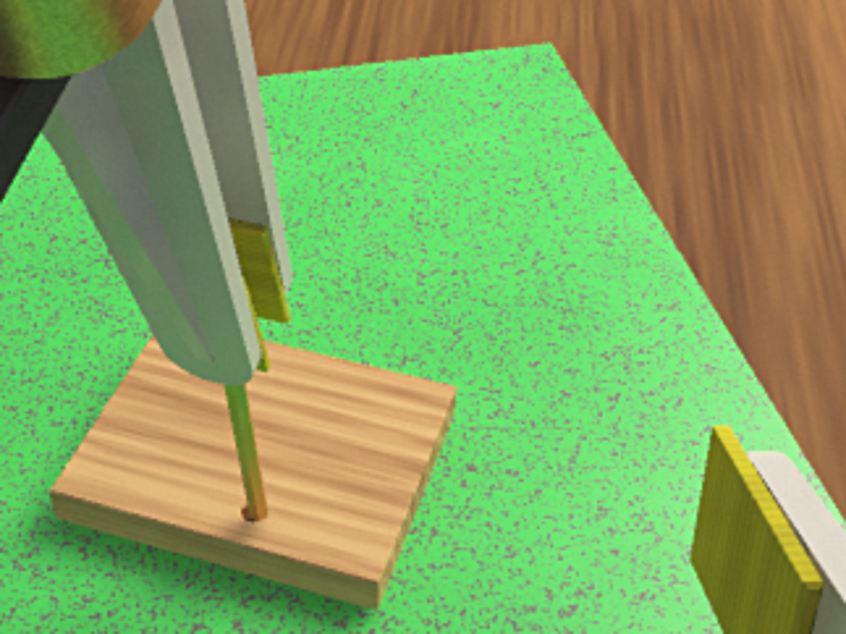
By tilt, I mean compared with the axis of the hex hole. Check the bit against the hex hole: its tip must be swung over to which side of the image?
Left

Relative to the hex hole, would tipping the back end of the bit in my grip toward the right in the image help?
Yes

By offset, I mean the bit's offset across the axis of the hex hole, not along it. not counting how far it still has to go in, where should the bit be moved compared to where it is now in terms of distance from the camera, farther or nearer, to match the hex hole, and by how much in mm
farther, 1.7 mm

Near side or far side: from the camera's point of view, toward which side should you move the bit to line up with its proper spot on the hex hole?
Far side

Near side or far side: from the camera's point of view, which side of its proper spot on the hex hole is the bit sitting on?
Near side

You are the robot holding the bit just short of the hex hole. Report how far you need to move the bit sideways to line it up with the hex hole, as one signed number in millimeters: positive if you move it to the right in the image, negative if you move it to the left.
-1.5 mm

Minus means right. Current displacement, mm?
-1.5 mm

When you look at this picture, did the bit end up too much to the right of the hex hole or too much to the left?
right
